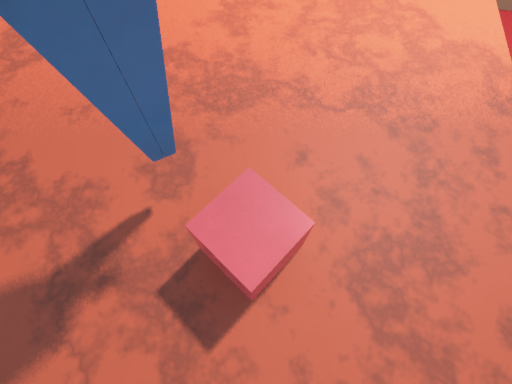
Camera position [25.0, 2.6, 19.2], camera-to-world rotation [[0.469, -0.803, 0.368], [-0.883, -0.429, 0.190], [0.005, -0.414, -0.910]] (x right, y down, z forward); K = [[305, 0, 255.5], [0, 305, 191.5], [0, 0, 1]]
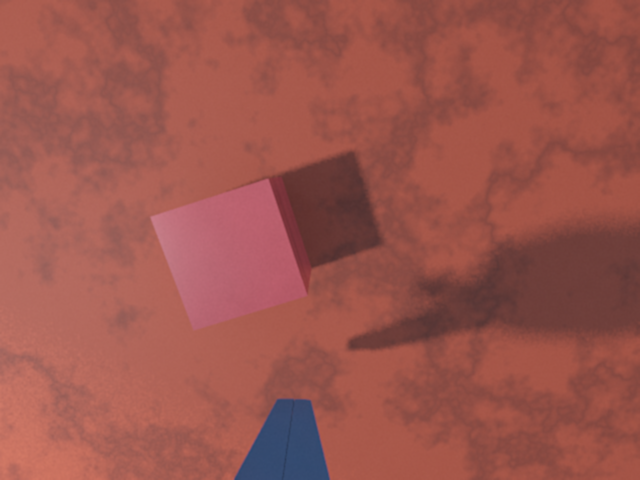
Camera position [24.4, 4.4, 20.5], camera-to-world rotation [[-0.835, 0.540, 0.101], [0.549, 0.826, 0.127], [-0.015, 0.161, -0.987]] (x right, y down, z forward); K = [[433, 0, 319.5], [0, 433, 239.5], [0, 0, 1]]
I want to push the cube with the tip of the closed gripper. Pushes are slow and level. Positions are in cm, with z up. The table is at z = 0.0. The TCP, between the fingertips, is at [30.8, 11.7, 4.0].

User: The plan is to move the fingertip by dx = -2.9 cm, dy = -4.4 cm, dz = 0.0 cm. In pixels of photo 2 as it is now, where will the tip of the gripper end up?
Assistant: [291, 279]

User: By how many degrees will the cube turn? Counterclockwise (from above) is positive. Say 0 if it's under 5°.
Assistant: 15

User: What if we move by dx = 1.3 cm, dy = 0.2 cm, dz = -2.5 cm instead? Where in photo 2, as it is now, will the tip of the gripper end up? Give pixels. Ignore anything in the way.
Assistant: [278, 392]

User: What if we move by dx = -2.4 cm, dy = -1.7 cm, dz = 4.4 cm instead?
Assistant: [317, 397]
